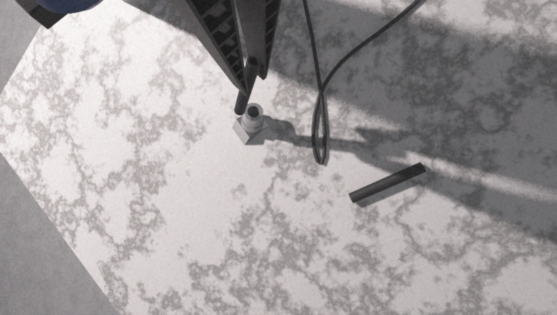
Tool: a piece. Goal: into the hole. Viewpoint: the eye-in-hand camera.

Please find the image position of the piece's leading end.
[239, 110]
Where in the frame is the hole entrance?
[253, 111]
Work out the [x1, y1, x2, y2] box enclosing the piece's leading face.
[233, 105, 245, 115]
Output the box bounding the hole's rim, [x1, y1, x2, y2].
[247, 105, 259, 117]
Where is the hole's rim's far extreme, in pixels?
[253, 105]
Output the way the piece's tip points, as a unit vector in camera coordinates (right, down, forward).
[-0.28, 0.33, 0.90]
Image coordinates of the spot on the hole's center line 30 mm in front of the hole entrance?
[254, 96]
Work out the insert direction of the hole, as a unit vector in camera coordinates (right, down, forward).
[-0.13, 0.26, 0.96]
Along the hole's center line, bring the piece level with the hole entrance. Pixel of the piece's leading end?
[239, 113]
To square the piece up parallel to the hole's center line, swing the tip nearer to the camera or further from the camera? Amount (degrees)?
5 degrees further
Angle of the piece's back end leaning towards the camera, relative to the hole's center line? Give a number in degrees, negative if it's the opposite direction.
-5
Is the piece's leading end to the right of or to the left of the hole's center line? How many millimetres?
13 mm left
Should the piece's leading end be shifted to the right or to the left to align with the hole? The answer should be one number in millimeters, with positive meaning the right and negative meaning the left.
13
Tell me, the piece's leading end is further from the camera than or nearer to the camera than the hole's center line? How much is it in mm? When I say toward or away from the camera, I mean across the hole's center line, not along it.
3 mm nearer
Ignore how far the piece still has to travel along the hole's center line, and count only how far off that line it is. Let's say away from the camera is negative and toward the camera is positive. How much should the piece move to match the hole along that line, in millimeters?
-3 mm
